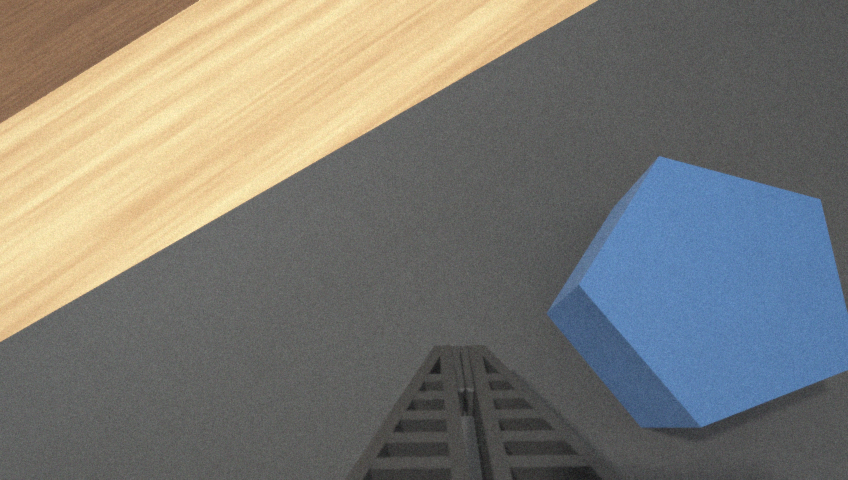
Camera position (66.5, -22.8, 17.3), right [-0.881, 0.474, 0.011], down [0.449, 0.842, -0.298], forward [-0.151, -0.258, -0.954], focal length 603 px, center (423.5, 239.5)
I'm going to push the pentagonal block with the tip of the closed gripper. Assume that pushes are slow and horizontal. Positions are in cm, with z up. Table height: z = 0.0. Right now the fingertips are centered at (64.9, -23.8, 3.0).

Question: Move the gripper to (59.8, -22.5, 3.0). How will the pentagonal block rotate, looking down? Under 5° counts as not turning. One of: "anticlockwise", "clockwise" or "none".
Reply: none
